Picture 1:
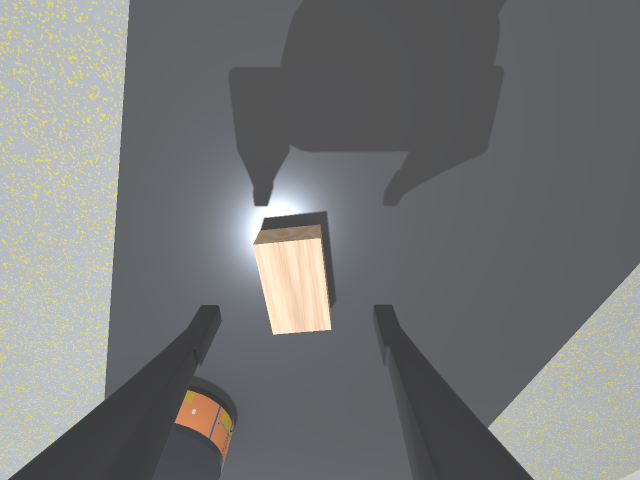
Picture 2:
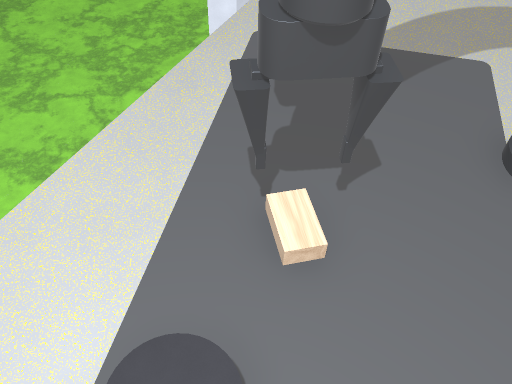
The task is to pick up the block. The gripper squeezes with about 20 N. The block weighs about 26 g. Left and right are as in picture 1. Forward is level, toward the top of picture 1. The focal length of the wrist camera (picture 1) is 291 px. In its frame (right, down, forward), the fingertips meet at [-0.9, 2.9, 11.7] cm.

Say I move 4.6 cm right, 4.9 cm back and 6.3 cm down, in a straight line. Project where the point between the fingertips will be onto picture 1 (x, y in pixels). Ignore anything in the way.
[375, 311]

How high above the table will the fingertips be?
0.3 cm

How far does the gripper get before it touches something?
About 6.7 cm
